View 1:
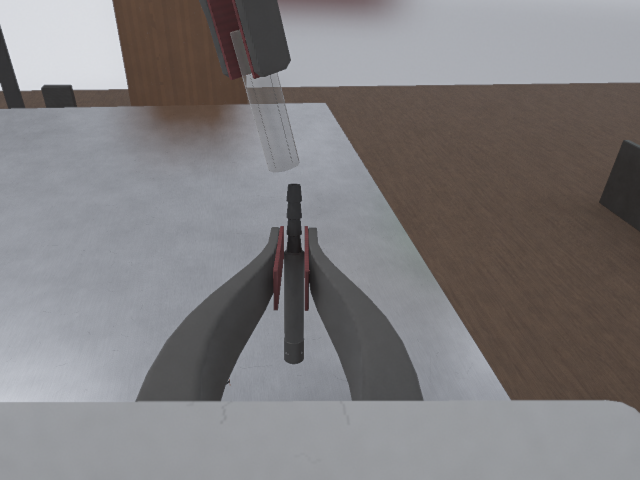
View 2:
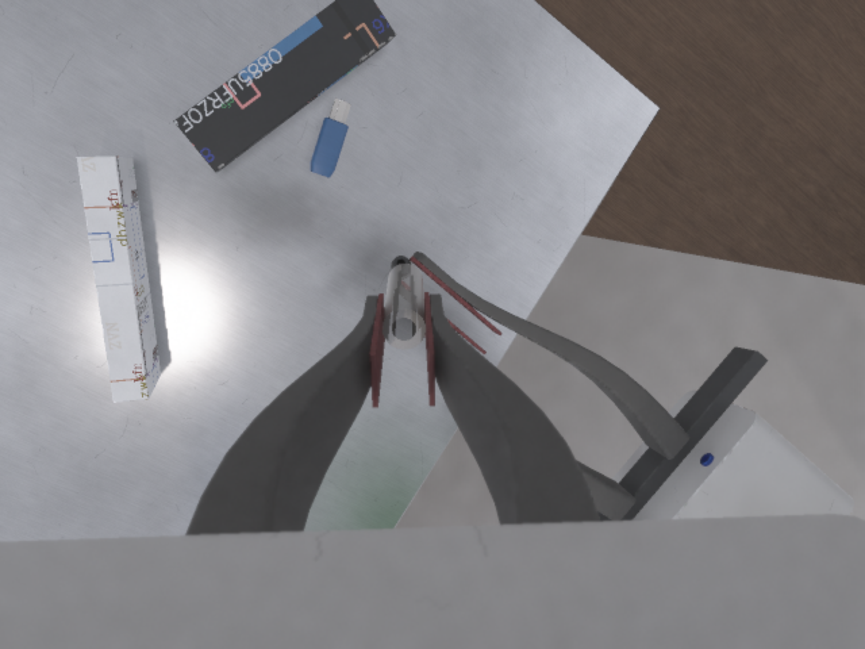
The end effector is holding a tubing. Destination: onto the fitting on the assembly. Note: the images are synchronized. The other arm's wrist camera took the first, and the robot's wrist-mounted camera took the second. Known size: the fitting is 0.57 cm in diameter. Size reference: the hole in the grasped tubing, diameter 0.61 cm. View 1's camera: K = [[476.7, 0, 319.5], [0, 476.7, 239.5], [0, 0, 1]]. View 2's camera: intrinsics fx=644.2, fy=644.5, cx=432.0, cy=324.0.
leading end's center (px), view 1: (284, 166)
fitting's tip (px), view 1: (294, 184)
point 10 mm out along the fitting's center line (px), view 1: (294, 155)
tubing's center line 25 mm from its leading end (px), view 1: (264, 91)
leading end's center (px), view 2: (405, 280)
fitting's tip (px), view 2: (400, 263)
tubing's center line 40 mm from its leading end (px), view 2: (404, 324)
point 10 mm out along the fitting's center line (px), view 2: (400, 261)
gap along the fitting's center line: 7.0 mm
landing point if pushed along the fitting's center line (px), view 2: (405, 280)
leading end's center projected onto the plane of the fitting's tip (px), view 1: (284, 187)

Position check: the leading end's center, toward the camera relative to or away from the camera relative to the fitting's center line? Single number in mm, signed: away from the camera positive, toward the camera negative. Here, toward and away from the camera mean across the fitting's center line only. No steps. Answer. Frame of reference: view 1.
-4.6

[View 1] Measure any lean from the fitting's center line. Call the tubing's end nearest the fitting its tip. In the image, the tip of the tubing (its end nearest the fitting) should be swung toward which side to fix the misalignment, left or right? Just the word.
left

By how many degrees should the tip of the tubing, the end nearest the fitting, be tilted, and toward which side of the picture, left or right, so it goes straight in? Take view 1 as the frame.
13.9° to the left

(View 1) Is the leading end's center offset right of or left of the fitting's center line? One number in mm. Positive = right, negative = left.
-3.5

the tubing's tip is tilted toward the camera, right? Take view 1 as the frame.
no

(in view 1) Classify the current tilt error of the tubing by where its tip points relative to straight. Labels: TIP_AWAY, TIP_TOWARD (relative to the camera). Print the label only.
TIP_AWAY

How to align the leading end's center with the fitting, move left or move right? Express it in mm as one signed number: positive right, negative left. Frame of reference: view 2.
-1.4

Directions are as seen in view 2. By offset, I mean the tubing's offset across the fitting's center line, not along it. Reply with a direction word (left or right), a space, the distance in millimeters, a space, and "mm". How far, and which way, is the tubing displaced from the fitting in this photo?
right 1.4 mm
